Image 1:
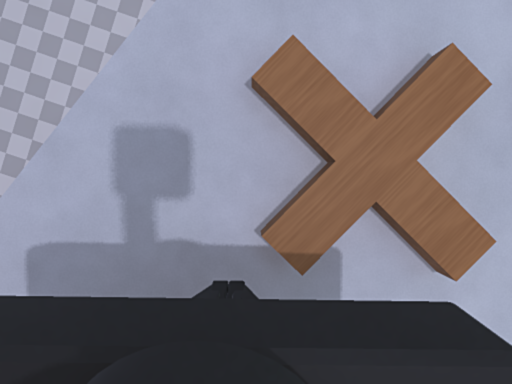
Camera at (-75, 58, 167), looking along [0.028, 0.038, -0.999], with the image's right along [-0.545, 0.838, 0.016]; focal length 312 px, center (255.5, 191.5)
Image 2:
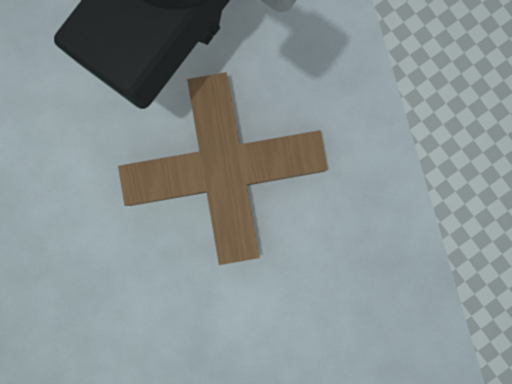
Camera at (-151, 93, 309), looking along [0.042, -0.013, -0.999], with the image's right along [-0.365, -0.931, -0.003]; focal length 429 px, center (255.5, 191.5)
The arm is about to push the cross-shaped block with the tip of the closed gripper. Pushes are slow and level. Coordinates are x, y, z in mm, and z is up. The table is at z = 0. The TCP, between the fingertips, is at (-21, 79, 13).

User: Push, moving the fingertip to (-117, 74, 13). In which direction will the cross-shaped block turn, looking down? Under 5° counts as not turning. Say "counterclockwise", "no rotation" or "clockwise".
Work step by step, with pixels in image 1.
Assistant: The push goes from (228, 291) to (326, 123).
In image 1, it goes mostly up.
The center of mass is at (369, 161).
The push's line passes left of the center of mass.
Pushing up, left of the center of mass, turns it clockwise.
Answer: clockwise

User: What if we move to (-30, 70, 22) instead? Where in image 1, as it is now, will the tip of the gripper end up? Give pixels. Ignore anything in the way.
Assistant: (220, 273)

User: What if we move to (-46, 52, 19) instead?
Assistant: (207, 222)
